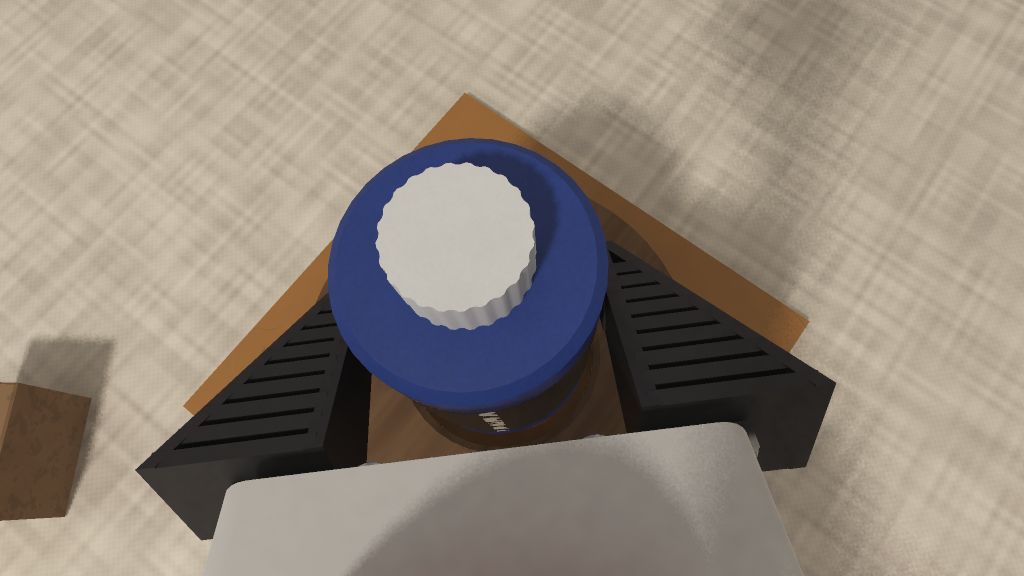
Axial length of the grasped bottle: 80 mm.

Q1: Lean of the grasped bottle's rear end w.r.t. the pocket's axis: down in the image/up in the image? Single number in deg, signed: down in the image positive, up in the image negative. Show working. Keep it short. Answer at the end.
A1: Bottom at (497, 342)
50 mm back along its center line: (476, 290)
If it were straight, that would be at (487, 287)
The difference has a component of 3.0 px down in the image
At about 4.83 px/mm, that's 3.0 / 4.83 = 0.6 mm
Its rear end leans asin(0.6 / 50) = 1° that way, so its bottom points up in the image
So: 1
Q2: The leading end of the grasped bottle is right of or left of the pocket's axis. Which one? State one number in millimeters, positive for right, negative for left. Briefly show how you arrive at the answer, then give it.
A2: Bottom at (497, 342), pocket at (500, 351)
Gap along the axis ≈ 20.3 mm
Pushed straight in, it lands at (500, 356)
Its miss has a component of 0.2 px left
Scale that way ≈ 3.31 px/mm
Offset = 0.2 / 3.31 = 0.1 mm
So: -0.1
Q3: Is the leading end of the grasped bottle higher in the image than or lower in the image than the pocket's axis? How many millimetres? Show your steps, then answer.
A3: Bottom at (497, 342), pocket at (500, 351)
Gap along the axis ≈ 20.3 mm
Pushed straight in, it lands at (500, 356)
Its miss has a component of 5.8 px down in the image
Scale that way ≈ 3.26 px/mm
Offset = 5.8 / 3.26 = 1.8 mm
So: lower, 1.8 mm
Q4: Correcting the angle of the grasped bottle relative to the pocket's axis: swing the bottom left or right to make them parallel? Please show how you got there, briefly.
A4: Bottom at (497, 342)
50 mm back along its center line: (476, 290)
If it were straight, that would be at (487, 287)
The difference has a component of 10.5 px left
At about 5.05 px/mm, that's 10.5 / 5.05 = 2.1 mm
Its rear end leans asin(2.1 / 50) = 2° that way, so its bottom points right
So: left
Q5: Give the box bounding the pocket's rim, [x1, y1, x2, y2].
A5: [407, 263, 593, 446]
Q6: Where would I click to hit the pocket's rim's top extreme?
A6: (500, 263)
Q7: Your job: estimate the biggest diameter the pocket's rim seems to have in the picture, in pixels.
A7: 186 px
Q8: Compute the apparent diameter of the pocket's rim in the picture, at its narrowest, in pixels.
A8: 181 px
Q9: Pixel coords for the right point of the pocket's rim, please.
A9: (593, 350)
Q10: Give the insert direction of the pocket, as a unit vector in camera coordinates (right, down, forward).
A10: [0.02, 0.30, 0.95]
